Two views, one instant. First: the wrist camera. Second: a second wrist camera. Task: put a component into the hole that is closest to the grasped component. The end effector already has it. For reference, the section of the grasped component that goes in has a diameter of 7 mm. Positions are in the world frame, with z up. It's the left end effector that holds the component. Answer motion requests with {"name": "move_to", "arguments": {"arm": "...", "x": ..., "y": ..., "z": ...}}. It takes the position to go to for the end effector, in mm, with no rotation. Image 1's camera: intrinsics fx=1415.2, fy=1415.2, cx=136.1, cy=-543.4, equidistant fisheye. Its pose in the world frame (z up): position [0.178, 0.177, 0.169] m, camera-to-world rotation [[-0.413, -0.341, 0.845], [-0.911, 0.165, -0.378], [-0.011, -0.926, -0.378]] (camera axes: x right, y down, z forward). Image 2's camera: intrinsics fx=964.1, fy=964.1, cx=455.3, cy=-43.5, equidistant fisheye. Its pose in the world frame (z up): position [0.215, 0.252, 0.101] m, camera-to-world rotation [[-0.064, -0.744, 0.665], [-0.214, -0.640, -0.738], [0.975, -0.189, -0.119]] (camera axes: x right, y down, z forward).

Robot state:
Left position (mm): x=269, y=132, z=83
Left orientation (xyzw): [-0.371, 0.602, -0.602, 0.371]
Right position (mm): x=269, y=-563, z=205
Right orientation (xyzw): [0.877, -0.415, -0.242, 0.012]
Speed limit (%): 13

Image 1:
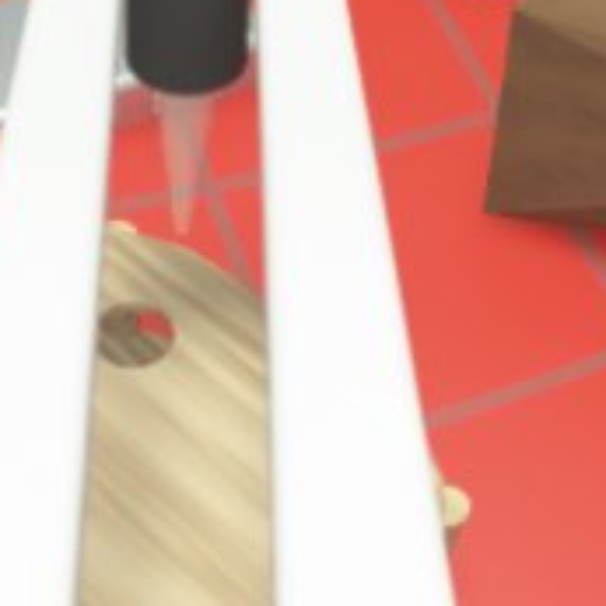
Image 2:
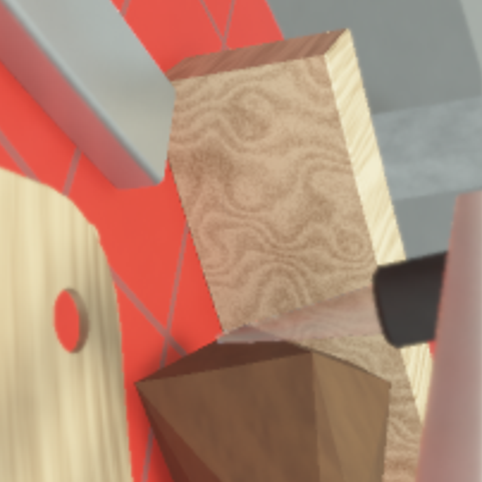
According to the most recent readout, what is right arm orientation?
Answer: [0.877, -0.415, -0.242, 0.012]
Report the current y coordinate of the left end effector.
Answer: 132
